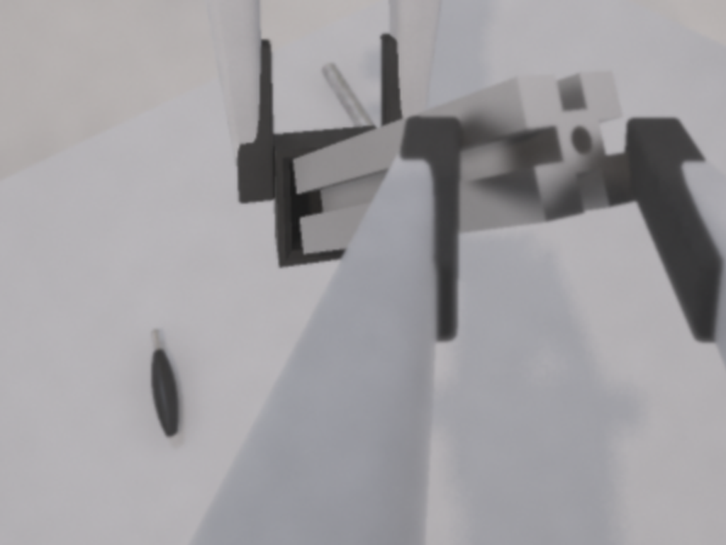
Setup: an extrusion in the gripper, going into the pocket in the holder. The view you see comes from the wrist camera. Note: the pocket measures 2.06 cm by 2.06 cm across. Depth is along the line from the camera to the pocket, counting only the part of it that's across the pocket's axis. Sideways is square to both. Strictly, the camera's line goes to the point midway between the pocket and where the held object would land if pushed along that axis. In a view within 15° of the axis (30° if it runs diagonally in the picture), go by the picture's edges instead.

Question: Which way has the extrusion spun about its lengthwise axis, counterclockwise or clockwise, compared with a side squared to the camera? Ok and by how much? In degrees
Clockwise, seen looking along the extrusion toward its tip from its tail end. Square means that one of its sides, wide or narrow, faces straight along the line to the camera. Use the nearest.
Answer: Clockwise, 4°
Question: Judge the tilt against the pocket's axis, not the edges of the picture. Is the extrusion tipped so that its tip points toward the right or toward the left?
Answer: Its tip points toward the left.
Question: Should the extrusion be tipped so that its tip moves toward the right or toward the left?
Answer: Its tip should move toward the right.
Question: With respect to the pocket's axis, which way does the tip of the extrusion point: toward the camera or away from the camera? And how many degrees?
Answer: Away, 10°
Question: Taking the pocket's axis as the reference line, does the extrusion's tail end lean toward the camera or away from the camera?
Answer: Toward
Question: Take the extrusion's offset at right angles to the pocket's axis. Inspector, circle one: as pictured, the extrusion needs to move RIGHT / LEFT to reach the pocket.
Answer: Left
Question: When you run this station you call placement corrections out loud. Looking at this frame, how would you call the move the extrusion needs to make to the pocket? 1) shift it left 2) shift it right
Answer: 1
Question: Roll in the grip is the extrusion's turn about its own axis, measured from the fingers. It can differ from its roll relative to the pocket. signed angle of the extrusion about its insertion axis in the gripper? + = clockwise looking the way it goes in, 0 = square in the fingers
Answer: -13°
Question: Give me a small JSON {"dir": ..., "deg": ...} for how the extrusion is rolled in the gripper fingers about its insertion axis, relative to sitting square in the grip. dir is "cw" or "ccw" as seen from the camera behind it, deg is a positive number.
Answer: {"dir": "ccw", "deg": 13}
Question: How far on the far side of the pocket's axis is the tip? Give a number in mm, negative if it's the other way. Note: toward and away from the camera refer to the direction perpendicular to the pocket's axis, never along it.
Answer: -2.5
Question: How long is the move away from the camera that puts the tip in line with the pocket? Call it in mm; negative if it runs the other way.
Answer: 2.5
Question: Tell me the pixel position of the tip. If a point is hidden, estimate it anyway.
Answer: [339, 199]
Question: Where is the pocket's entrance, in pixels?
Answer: [336, 203]
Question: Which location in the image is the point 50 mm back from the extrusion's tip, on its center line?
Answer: [468, 167]
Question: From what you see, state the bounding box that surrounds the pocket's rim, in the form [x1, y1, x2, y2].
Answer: [289, 155, 381, 253]
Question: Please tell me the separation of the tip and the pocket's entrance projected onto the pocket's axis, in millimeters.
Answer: 6.6 mm
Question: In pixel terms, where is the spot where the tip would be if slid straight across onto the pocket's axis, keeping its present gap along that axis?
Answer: [339, 211]
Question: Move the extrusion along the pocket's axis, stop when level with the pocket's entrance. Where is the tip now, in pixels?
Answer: [336, 191]
